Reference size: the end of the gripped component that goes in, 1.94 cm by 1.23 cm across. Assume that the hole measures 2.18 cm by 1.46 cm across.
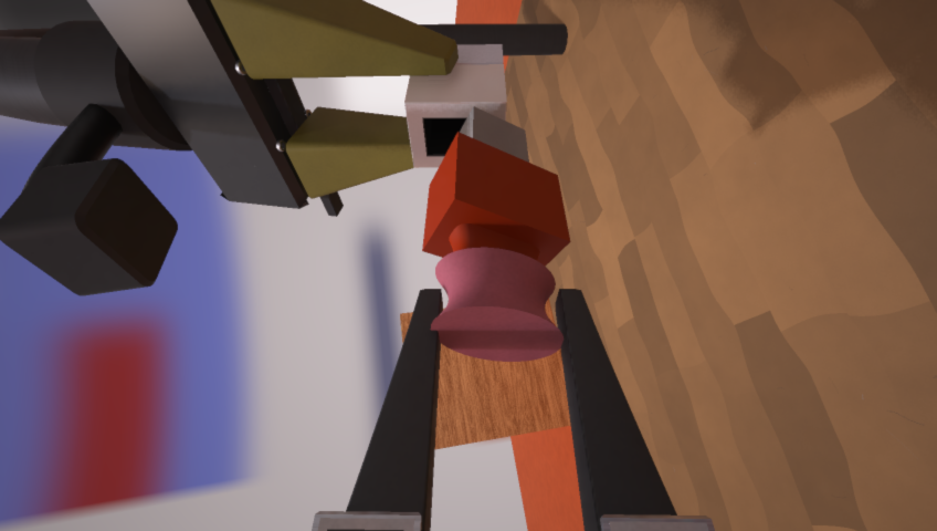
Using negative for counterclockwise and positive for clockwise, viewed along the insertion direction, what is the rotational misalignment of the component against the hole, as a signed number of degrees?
+27°

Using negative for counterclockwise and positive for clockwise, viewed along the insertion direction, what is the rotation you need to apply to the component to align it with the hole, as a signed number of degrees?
-27°

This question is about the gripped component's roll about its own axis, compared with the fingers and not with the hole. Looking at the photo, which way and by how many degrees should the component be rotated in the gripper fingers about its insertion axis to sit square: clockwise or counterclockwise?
counterclockwise, 27°

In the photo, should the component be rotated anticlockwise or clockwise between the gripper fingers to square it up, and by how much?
It should be rotated 27° anticlockwise between the fingers.

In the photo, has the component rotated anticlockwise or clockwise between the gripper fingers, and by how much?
It has rotated 27° clockwise between the fingers.

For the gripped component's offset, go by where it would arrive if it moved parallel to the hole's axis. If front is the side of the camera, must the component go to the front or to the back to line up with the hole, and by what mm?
To the back, 4.2 mm.

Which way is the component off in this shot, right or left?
It's off to the right.
